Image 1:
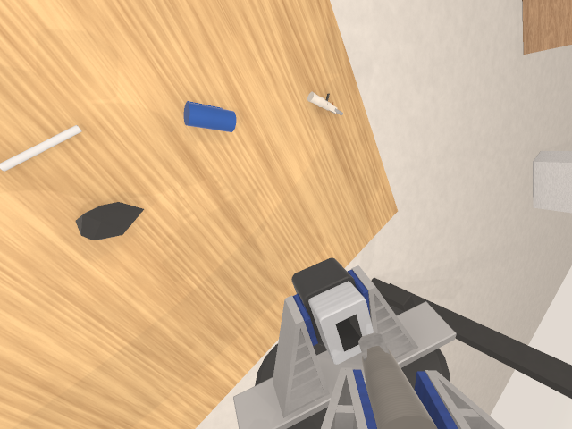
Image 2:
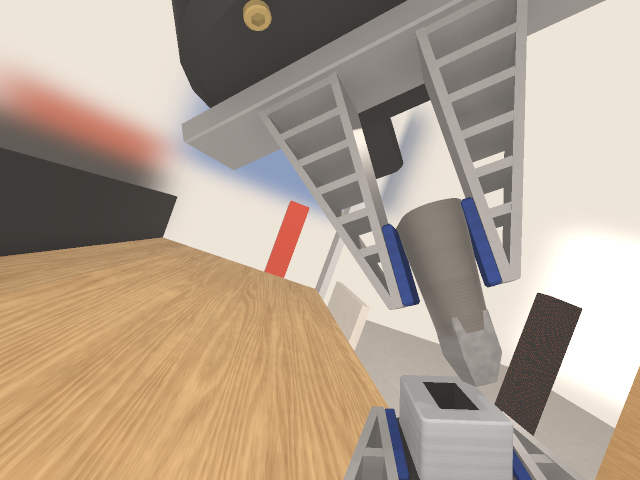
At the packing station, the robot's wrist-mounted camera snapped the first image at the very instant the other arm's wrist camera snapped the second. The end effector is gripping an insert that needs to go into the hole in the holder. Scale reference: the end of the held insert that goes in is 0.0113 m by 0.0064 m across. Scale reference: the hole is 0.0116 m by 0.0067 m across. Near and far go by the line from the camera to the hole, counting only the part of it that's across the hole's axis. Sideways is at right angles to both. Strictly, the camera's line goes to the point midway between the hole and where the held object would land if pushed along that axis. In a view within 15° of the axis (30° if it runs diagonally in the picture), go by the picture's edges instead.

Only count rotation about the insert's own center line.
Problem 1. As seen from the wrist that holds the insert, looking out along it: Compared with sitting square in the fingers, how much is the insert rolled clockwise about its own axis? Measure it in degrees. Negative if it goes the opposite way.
-21.0
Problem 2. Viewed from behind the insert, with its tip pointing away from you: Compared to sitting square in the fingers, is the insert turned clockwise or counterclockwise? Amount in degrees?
21.0 degrees counterclockwise
